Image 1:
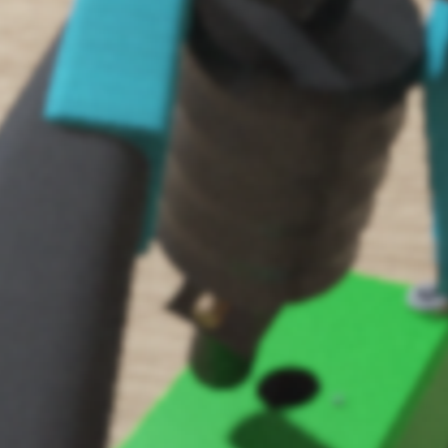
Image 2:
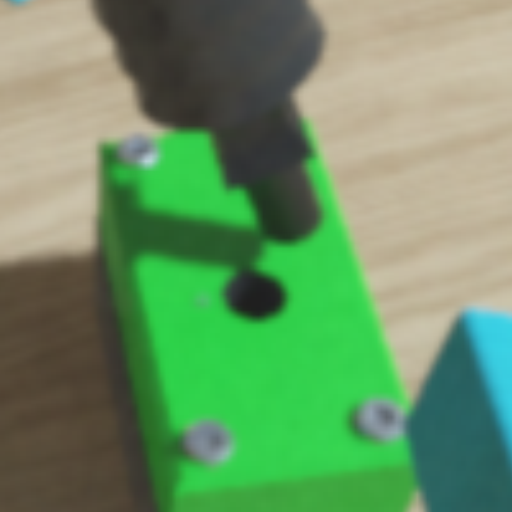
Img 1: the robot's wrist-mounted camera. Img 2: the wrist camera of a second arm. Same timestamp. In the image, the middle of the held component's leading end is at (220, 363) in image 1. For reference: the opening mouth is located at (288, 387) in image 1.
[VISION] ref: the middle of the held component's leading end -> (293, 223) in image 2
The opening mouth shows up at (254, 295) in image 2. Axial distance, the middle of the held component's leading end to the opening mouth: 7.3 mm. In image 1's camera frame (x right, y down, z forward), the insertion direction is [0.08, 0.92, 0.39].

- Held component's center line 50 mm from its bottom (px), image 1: (288, 98)
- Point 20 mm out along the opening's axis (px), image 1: (275, 266)
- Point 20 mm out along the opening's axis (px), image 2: (270, 201)
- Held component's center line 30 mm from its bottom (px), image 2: (227, 62)
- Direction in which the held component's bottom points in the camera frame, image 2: [0.40, 0.61, 0.69]
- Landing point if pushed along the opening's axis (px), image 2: (286, 256)
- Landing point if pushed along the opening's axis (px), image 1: (226, 406)
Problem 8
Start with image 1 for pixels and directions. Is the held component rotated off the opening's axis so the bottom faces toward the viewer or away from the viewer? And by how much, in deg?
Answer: Away, 19°
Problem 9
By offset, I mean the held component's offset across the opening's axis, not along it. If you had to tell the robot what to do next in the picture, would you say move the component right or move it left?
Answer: I'd say move it right.
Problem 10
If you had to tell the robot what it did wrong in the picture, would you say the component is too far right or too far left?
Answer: I'd say it's too far left.
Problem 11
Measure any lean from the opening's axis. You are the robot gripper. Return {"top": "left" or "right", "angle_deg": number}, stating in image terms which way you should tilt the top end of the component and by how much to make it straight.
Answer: {"top": "left", "angle_deg": 13}
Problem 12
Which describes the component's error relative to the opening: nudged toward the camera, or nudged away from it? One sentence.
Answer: It's nudged toward the camera.
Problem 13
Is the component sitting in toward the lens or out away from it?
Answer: in
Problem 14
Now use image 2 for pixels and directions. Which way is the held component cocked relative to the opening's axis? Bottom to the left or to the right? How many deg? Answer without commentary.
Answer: Right, 23°
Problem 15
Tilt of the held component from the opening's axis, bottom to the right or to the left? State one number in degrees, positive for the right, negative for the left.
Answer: 23
